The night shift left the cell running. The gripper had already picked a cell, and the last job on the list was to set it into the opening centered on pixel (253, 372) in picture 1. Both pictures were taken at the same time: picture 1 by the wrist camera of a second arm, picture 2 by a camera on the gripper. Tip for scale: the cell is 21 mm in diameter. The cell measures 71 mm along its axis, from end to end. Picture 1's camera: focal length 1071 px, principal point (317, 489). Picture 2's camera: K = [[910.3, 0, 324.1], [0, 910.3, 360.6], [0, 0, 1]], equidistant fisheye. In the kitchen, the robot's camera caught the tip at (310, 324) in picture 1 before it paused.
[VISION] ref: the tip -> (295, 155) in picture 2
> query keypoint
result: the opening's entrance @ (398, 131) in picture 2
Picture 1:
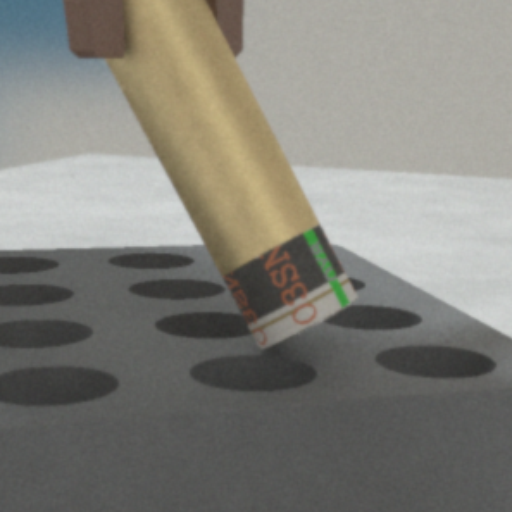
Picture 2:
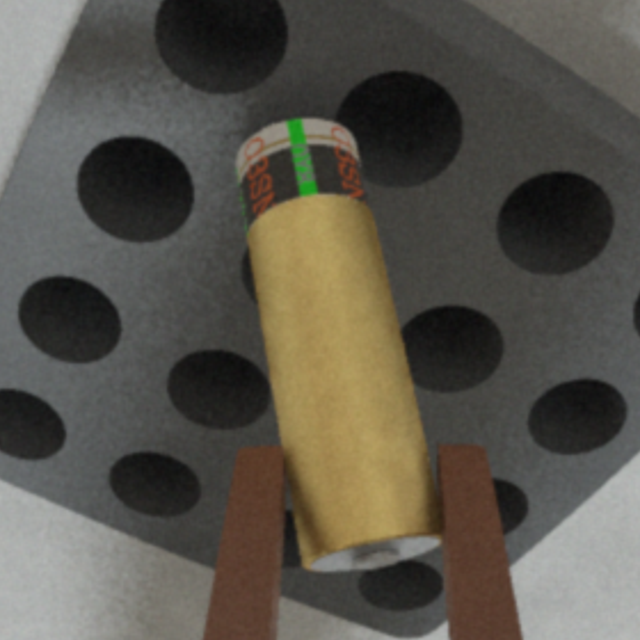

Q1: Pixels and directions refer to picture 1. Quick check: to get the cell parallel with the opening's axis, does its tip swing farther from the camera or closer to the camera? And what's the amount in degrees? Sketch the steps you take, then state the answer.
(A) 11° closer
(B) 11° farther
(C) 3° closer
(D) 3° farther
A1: If it were straight, the cell would be seen about 76° from end-on
It's seen about 87° from end-on
Its back end leans 87 - 76 = 11° farther from the camera, so its tip points closer to the camera
Answer: B
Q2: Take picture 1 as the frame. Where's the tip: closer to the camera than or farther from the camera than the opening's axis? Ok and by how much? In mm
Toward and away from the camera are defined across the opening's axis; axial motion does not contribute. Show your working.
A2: Picture 1: tip at (310, 324), opening at (253, 372)
Picture 2: tip at (295, 155), opening at (398, 131)
Let g be the gap along the axis, d the offset away from picture 1's camera, and s the offset to the right in picture 1
s ≈ 10.3 mm
In picture 1 it looks 9.2 mm out along the axis: 0.96 g + 0.28 d - 0.01 s = 9.2
In picture 2 it looks -18.1 mm across the axis (right is positive): -0.8 d - 0.6 s = -18.1
Solving: g = 5.3 mm, d = 14.9 mm
Answer: 14.9 mm farther
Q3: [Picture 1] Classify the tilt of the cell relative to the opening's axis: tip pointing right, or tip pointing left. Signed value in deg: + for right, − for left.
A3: +29
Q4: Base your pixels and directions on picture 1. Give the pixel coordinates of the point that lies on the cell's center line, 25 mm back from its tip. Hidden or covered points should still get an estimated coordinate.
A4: (247, 205)
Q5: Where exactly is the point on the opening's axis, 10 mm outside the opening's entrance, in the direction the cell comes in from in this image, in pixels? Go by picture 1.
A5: (253, 317)
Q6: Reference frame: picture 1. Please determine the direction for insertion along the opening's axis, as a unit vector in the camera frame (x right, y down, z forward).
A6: [-0.03, 0.92, 0.38]
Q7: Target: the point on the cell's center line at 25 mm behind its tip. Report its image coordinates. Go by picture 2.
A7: (320, 279)
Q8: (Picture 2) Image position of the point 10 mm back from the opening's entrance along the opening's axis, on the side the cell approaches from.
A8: (400, 155)
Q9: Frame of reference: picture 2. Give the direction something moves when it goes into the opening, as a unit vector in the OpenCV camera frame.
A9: [0.04, -0.62, 0.78]
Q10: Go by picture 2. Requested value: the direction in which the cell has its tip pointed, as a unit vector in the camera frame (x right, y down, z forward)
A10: [-0.18, -0.91, 0.38]
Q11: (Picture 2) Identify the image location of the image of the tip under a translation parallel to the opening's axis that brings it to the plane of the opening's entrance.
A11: (297, 142)
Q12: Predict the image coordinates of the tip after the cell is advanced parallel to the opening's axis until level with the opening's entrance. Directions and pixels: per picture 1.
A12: (309, 351)
